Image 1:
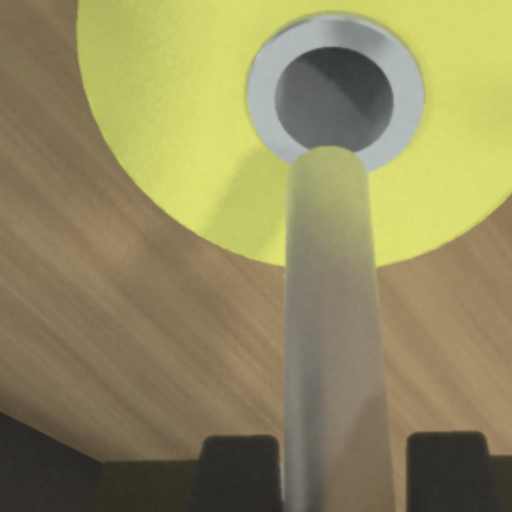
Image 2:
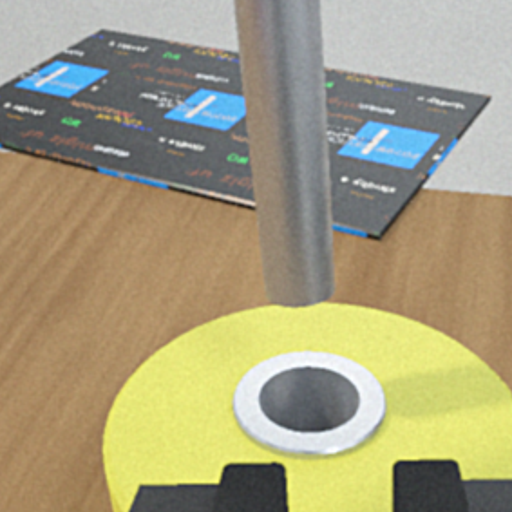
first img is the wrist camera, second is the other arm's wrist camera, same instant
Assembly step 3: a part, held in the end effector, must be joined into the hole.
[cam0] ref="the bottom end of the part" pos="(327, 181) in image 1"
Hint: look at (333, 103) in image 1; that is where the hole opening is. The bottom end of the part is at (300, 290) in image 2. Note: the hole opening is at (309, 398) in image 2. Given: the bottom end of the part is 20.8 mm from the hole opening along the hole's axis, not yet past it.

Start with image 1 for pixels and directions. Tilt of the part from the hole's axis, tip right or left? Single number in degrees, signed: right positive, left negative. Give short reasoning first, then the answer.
Tip at (327, 181)
30 mm back along its center line: (333, 345)
If it were straight, that would be at (293, 340)
The difference has a component of 39.6 px right
At about 9.27 px/mm, that's 39.6 / 9.27 = 4.3 mm
Its tail end leans asin(4.3 / 30) = 8° that way, so its tip points left
=> -8

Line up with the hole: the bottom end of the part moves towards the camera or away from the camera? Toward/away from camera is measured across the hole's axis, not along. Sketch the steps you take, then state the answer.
Image 1: tip at (327, 181), hole at (333, 103)
Image 2: tip at (300, 290), hole at (309, 398)
Let g be the gap along the axis, d the offset away from image 1's camera, and s the offset to the right in image 1
s ≈ 1.4 mm
In image 1 it looks 9.5 mm out along the axis: 0.51 g + 0.86 d - 0.01 s = 9.5
In image 2 it looks 16.0 mm out along the axis: 0.75 g + 0.37 d + 0.54 s = 16.0
Solving: g = 21.0 mm, d = -1.4 mm
=> away
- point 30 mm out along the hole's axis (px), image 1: (305, 230)
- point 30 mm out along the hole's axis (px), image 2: (313, 238)
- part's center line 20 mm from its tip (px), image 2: (289, 157)
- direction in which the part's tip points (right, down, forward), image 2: [0.11, 0.79, 0.61]
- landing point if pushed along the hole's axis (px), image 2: (298, 396)
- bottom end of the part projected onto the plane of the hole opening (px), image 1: (344, 97)
